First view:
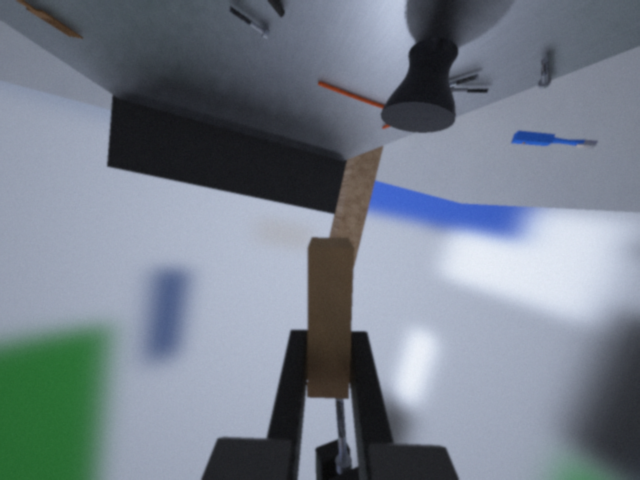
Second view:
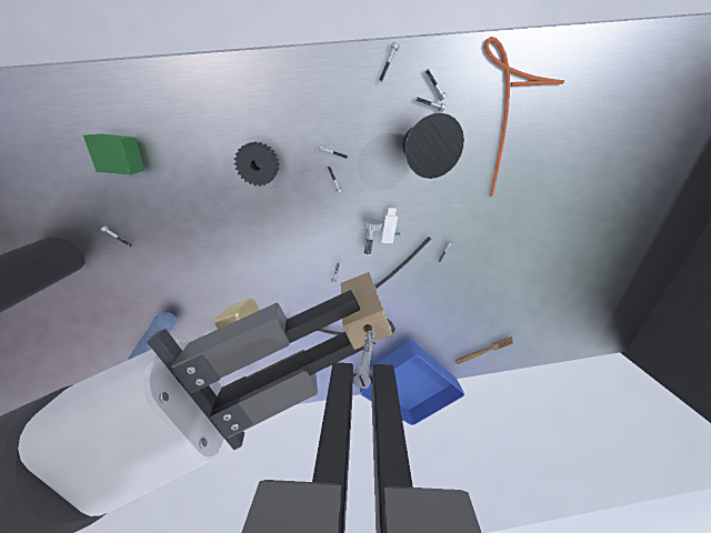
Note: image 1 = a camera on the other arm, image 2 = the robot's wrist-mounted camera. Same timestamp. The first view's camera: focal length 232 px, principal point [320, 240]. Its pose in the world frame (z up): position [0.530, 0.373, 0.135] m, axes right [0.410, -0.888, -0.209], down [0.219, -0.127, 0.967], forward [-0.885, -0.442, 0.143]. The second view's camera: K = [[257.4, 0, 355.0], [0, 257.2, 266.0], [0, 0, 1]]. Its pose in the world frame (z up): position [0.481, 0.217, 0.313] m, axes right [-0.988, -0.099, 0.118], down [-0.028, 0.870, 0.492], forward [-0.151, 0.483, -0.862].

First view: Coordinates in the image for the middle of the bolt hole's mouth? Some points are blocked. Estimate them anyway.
[332, 377]

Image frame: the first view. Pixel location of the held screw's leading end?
[339, 397]

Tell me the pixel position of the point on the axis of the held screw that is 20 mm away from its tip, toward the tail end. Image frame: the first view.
[342, 441]

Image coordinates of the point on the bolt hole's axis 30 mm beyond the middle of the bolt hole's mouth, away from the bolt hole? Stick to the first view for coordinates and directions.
[330, 433]

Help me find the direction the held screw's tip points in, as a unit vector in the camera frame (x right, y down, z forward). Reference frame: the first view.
[-0.07, -1.00, 0.04]

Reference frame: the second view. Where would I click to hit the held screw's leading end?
[370, 334]

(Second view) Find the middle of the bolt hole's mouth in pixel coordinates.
[367, 328]

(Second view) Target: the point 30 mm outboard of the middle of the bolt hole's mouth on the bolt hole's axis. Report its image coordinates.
[375, 365]

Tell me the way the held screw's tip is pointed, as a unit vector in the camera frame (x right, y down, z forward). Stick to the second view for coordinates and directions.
[0.15, -0.31, 0.94]

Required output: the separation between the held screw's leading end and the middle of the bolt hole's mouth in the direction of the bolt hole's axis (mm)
11.5

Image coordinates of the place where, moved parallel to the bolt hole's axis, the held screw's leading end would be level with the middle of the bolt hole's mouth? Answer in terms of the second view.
[367, 322]

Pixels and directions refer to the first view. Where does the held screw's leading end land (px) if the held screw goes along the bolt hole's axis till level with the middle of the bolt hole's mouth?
[339, 375]

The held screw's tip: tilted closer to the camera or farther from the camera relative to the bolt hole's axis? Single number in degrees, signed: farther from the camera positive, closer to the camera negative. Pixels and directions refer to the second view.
2.9

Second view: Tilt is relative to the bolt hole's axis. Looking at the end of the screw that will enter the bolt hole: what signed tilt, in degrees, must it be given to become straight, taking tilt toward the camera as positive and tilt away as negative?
2.9°

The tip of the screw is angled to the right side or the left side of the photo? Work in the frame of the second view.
It is angled to the right side.

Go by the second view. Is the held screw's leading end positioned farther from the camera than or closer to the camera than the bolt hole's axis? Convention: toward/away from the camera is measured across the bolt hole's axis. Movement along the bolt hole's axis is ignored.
closer

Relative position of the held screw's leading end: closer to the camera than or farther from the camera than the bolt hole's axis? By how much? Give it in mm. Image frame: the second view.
3.8 mm closer
